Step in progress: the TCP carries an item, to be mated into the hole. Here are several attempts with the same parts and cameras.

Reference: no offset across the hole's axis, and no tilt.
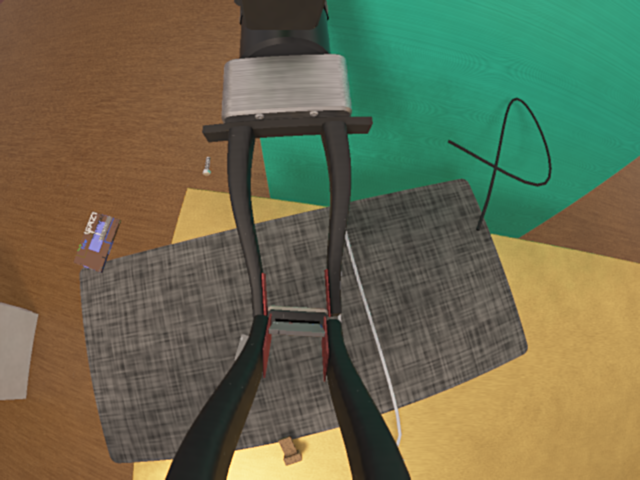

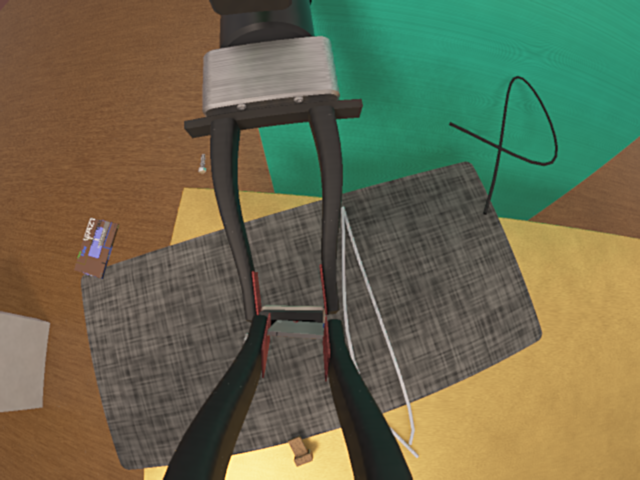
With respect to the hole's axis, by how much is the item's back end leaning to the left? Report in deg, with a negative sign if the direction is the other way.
+3
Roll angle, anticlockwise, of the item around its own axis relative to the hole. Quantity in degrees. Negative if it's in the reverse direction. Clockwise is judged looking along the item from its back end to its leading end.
-3
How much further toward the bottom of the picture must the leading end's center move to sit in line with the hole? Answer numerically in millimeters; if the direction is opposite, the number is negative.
-0.2
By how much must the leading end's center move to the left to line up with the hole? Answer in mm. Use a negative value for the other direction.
+5.1
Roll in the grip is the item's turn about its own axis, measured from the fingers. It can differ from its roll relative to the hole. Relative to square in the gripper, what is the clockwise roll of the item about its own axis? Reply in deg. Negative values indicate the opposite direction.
0
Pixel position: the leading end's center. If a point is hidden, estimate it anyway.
[301, 323]
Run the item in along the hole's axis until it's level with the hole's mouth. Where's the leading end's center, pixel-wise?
[301, 323]
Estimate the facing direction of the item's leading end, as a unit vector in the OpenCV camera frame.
[0.03, 0.09, 1.00]
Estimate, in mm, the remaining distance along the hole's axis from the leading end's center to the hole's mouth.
Hard to tell when looking along the axis: about 0 to 4 mm. A look from the side would help.

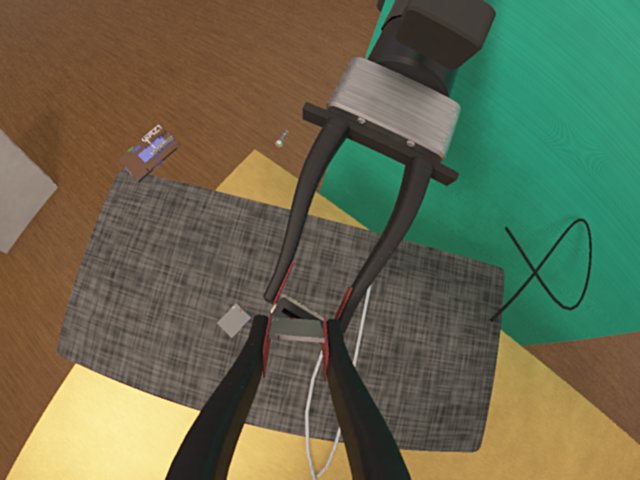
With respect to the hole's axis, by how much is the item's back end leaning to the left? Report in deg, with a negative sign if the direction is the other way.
0
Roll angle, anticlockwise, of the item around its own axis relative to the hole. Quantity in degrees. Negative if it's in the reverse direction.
+27
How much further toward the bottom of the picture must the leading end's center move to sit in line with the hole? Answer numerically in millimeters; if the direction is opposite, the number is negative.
+1.6
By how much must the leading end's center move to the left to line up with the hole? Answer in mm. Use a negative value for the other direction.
-2.6
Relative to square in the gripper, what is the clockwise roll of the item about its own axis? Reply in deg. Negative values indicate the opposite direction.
+2
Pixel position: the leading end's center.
[297, 320]
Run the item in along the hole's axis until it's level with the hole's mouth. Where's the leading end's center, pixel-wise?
[297, 318]
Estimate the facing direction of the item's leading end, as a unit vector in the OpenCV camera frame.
[-0.06, 0.00, 1.00]
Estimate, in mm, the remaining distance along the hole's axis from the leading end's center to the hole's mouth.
Hard to tell when looking along the axis: about 0 to 15 mm. A look from the side would help.

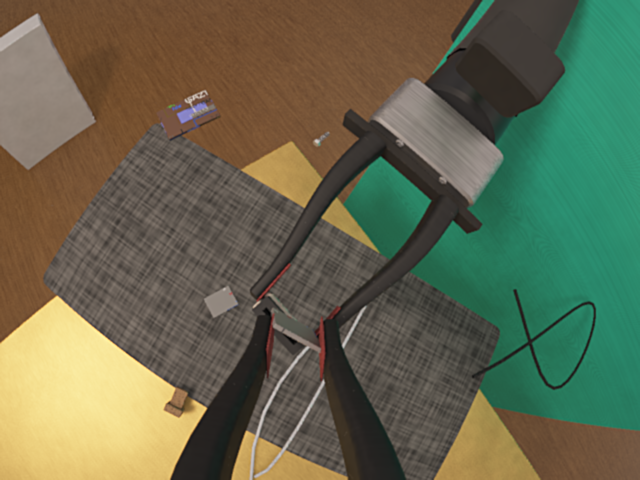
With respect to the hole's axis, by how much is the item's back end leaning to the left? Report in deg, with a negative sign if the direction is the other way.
-6
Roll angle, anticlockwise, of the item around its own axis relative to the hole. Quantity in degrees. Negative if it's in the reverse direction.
+17
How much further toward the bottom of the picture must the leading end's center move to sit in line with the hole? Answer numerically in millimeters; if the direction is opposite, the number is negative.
+3.9
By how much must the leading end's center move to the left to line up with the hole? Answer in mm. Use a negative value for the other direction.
+6.7
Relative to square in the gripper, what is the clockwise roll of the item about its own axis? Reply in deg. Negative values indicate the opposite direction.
+28
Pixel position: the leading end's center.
[292, 320]
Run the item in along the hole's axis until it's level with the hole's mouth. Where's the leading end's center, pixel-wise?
[292, 319]
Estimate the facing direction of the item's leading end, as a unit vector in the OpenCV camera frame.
[-0.16, -0.02, 0.99]
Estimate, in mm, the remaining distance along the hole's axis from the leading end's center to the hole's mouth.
Hard to tell when looking along the axis: about 0 to 9 mm. A look from the side would help.

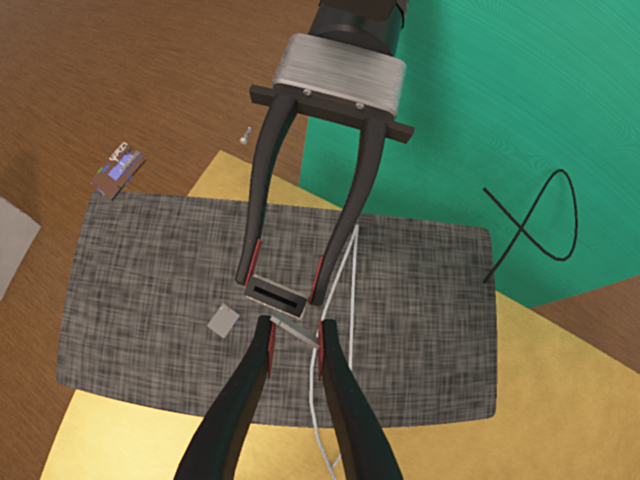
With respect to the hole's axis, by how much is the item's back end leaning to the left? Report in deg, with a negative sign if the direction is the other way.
0
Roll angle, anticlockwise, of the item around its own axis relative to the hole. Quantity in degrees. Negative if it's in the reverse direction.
-11
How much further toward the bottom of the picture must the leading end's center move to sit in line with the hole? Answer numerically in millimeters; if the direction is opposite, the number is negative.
-14.4
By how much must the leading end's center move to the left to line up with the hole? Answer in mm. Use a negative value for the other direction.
+11.0
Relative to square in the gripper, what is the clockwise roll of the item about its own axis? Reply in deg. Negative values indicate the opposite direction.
+30
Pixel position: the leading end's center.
[295, 325]
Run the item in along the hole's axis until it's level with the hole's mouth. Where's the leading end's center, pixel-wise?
[295, 323]
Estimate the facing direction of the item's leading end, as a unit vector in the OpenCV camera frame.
[-0.06, 0.15, 0.99]
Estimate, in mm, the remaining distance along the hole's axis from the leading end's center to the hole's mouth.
Hard to tell when looking along the axis: about 0 to 10 mm. A look from the side would help.
